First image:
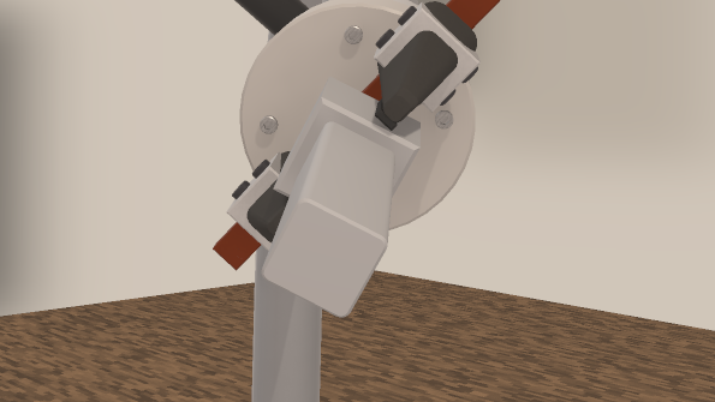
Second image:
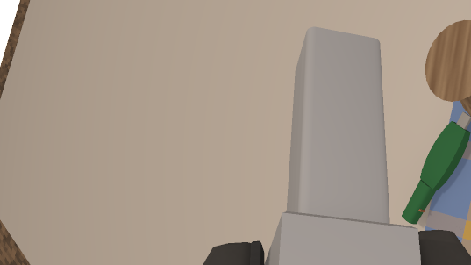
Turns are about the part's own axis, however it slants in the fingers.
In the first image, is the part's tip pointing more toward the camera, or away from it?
toward
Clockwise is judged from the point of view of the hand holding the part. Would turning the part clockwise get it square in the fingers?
no
